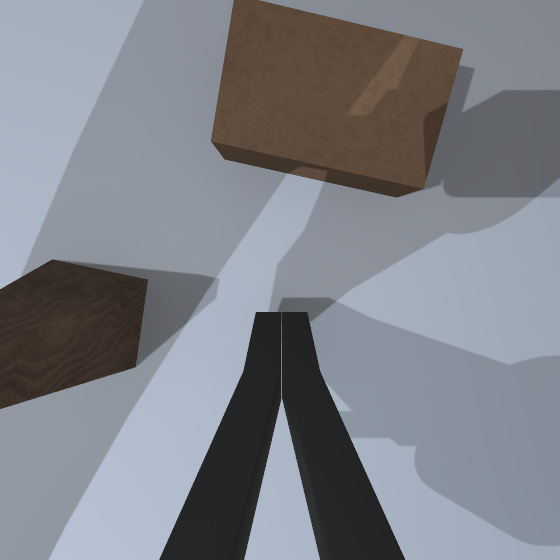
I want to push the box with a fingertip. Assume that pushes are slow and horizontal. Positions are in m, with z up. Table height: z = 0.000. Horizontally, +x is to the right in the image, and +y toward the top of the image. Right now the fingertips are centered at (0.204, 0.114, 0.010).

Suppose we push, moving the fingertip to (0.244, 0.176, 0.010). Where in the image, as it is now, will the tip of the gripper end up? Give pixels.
(394, 160)

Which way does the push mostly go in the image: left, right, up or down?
up

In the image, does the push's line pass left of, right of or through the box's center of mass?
Right of it

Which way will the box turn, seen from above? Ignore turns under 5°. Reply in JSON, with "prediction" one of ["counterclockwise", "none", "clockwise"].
{"prediction": "counterclockwise"}

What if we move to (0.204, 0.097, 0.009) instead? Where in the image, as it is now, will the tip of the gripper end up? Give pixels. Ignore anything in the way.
(281, 368)

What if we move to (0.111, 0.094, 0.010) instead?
(54, 374)

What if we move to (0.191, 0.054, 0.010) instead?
(252, 463)
